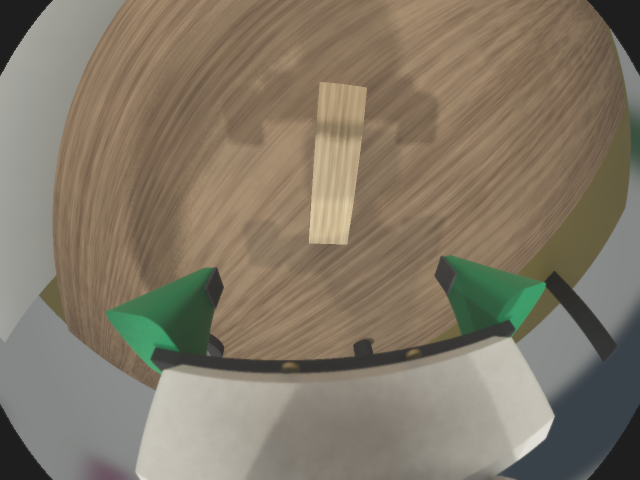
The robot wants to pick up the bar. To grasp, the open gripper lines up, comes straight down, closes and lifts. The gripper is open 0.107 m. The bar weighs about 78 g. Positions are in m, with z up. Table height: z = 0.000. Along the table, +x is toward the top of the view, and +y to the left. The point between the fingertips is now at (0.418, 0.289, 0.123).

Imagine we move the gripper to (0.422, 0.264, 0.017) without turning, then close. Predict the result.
It's held firmly, and lifts cleanly.

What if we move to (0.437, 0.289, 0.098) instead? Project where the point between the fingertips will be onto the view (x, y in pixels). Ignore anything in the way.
(329, 212)

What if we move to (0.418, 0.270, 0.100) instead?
(365, 245)

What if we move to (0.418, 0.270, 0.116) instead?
(370, 262)

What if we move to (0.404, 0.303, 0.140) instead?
(305, 324)
